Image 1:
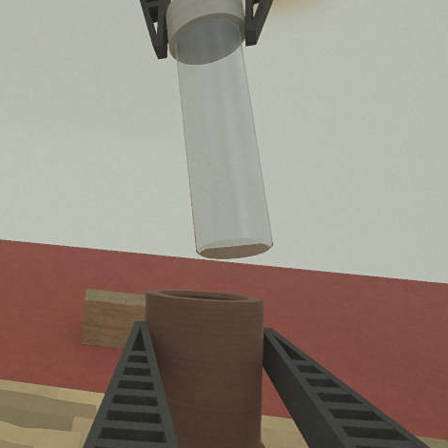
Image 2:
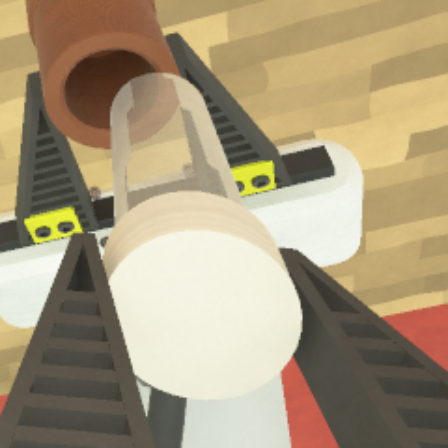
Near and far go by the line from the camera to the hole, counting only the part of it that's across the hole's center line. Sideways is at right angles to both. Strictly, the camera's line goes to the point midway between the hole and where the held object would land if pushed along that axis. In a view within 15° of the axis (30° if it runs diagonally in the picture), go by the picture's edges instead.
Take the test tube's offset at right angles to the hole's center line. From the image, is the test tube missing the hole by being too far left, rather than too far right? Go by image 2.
No
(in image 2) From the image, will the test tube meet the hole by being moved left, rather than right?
Yes
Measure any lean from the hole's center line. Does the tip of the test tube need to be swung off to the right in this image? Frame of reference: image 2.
No.
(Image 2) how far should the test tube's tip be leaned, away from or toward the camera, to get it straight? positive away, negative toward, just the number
-15°
